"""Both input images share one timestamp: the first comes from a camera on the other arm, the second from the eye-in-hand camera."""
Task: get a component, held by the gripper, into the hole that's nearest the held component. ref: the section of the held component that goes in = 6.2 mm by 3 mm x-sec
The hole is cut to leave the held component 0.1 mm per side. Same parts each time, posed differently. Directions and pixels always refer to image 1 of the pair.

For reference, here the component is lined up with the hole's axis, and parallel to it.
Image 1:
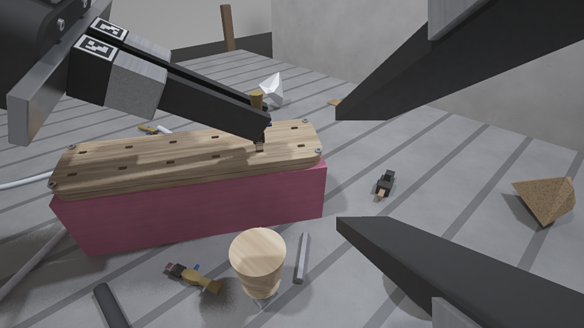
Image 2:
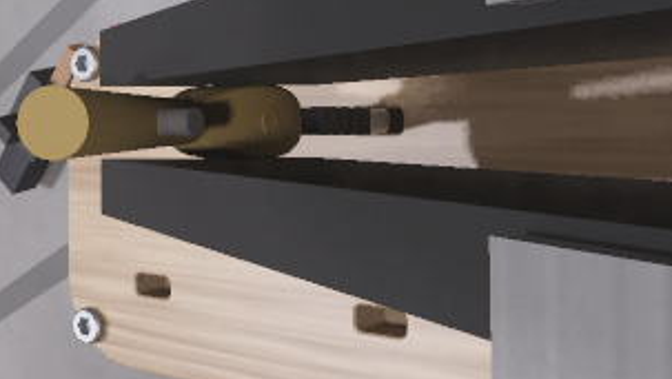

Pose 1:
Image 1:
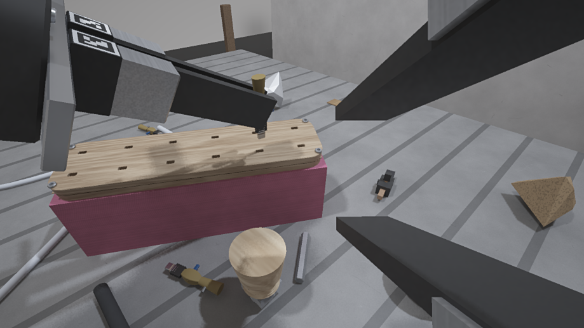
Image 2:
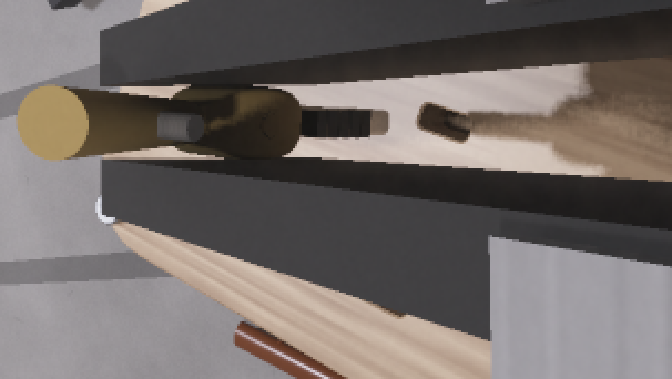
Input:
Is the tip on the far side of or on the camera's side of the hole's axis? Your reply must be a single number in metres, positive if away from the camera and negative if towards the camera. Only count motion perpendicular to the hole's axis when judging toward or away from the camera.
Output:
0.0007
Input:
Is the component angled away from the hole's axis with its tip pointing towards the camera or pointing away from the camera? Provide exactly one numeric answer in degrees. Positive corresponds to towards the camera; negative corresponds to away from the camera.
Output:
0.0
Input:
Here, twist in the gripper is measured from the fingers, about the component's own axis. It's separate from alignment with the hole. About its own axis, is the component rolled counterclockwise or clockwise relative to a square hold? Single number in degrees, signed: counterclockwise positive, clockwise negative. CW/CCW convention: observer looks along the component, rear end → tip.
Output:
-4.5
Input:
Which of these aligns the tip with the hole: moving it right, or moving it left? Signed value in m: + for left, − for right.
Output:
0.0021
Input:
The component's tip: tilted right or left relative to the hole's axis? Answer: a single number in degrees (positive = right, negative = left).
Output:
0.0
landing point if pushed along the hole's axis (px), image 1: (261, 150)
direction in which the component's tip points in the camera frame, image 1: [-0.01, 0.69, 0.72]
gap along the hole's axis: 0.0137 m

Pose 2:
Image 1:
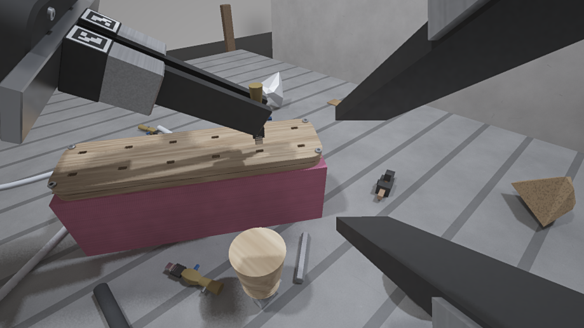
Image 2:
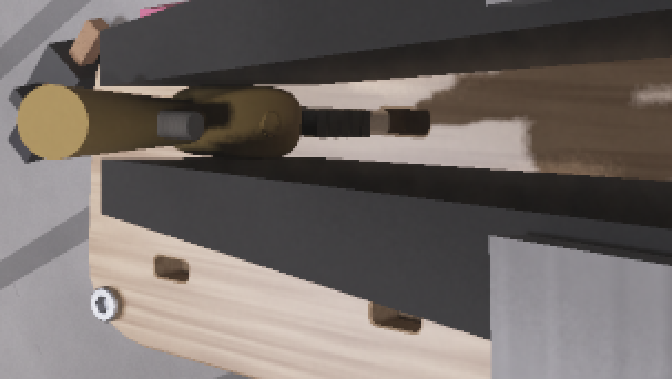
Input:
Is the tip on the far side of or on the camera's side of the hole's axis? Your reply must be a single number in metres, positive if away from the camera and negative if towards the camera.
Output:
-0.0001
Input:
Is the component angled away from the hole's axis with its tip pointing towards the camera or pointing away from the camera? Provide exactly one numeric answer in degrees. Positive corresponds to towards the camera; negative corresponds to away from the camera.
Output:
-0.1
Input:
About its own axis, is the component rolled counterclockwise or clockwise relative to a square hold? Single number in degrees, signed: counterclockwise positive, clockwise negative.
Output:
-3.3
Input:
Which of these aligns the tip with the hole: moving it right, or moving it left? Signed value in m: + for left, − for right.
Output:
0.0000
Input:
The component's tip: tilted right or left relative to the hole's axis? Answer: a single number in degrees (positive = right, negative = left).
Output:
0.0
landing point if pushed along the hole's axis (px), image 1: (259, 150)
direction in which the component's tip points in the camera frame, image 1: [-0.01, 0.69, 0.72]
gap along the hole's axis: 0.0082 m

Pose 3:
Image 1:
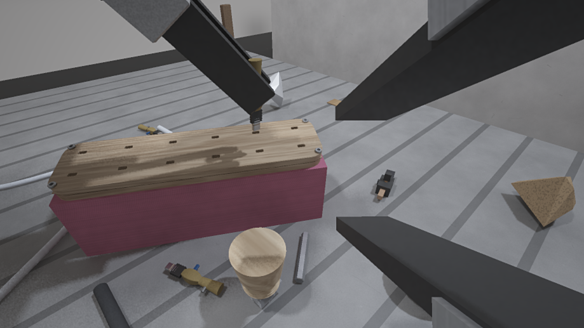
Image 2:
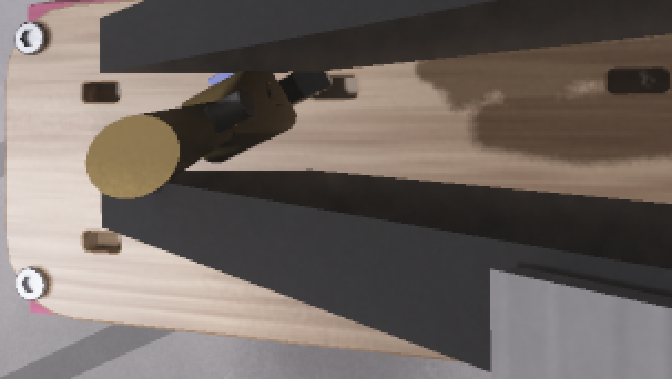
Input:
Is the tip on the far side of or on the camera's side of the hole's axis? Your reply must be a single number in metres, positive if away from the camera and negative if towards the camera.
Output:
0.0004
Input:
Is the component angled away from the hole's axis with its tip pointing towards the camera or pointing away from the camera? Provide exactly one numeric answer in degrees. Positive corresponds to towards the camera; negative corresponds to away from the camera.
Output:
9.2
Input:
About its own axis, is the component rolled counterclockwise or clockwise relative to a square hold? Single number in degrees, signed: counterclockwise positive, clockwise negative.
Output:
26.4
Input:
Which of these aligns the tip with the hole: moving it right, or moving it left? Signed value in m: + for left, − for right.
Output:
-0.0016
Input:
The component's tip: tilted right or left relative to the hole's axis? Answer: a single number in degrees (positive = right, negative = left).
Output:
-2.7
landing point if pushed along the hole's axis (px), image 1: (257, 150)
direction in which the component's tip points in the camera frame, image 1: [-0.04, 0.80, 0.60]
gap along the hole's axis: 0.0223 m

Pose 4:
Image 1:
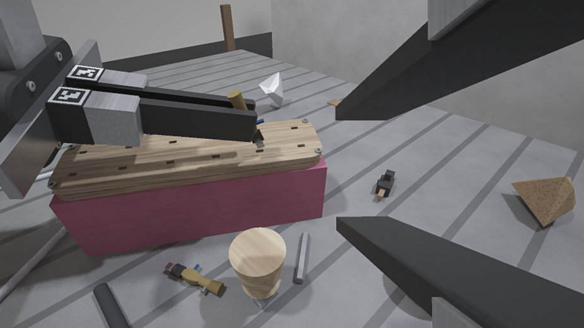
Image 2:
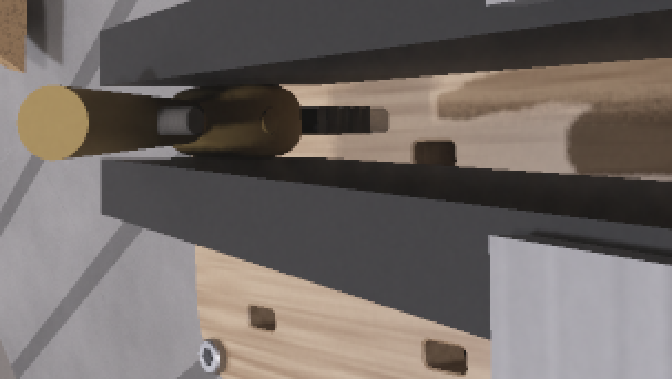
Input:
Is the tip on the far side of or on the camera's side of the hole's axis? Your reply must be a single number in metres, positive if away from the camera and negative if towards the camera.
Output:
-0.0041
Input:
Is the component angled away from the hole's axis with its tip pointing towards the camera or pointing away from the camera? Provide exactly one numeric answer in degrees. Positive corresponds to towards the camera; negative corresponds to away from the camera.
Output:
-1.9
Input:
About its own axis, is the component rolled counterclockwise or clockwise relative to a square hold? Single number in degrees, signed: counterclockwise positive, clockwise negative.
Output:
0.9
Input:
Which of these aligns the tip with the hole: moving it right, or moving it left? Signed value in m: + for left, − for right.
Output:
0.0018
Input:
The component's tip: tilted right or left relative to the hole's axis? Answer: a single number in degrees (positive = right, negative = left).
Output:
18.4
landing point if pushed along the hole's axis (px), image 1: (261, 154)
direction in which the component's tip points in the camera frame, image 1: [0.30, 0.62, 0.73]
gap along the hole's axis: 0.0084 m

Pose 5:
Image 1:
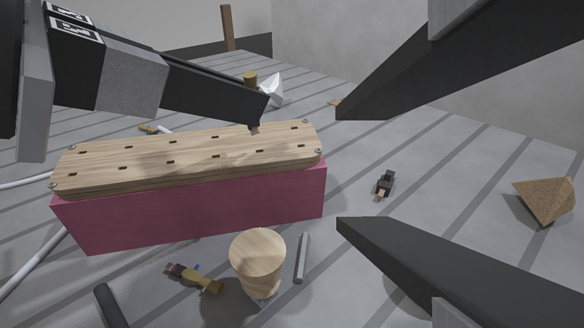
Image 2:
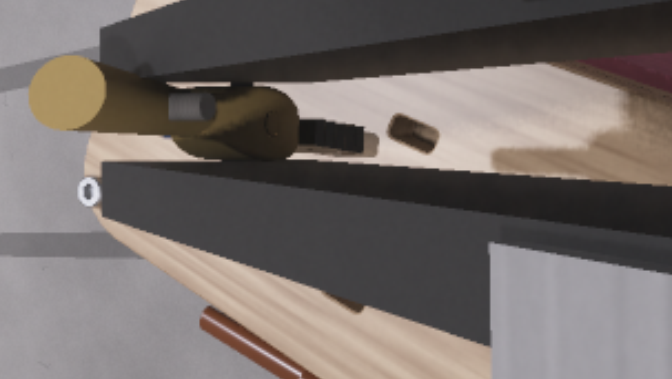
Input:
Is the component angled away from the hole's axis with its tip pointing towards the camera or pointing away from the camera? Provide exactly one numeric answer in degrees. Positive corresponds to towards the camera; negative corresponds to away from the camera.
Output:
-5.1
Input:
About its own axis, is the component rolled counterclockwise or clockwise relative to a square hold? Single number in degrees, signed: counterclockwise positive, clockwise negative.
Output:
-0.2
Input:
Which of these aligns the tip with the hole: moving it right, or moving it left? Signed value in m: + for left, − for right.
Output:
-0.0033
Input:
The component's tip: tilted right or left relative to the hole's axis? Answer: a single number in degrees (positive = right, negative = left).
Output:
-0.2
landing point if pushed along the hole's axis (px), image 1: (255, 150)
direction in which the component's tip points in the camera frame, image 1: [-0.02, 0.62, 0.78]
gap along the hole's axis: 0.0183 m
